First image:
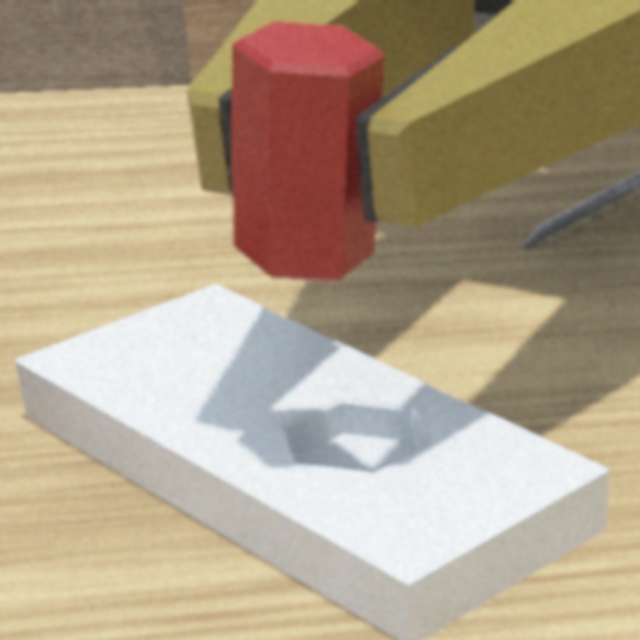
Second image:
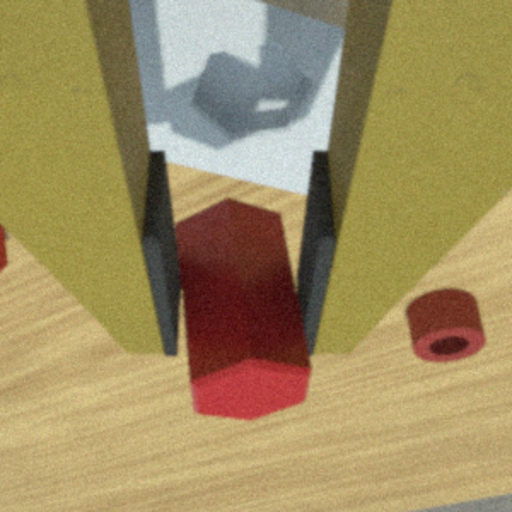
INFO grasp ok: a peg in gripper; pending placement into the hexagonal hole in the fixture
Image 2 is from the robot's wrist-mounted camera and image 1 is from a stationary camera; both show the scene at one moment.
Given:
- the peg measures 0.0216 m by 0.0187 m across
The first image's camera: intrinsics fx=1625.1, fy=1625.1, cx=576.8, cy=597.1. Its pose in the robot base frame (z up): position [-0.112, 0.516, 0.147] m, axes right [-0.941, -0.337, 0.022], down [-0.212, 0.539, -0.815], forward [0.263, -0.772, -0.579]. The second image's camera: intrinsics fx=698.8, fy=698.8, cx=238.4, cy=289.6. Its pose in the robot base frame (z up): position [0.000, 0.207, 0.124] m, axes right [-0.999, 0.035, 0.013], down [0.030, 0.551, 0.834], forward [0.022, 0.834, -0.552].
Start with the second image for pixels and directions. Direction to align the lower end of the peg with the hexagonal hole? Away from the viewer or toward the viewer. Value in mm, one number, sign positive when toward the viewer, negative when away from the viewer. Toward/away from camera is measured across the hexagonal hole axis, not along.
3.9
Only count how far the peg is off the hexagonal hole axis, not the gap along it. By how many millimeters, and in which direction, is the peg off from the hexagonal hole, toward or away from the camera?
3.9 mm away from the camera
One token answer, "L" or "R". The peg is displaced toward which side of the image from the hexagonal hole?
L
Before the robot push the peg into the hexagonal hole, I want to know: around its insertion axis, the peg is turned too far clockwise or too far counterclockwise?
Too far counterclockwise
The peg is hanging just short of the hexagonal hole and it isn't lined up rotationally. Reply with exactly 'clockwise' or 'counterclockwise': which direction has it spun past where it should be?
counterclockwise
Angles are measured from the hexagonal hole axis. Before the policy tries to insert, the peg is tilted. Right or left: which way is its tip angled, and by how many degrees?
Left, 6 degrees
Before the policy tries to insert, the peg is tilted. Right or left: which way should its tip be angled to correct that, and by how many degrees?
Right, 6 degrees
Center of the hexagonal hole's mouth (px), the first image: (356, 433)
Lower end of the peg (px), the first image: (304, 254)
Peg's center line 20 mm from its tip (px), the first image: (307, 130)
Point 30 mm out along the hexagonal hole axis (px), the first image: (345, 266)
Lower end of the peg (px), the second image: (228, 232)
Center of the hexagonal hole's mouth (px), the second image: (251, 94)
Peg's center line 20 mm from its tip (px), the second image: (241, 326)
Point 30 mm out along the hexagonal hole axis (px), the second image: (255, 207)
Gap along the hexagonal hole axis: 32.6 mm
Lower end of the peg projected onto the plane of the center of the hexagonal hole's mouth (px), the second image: (227, 109)
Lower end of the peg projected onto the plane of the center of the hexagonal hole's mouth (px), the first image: (318, 438)
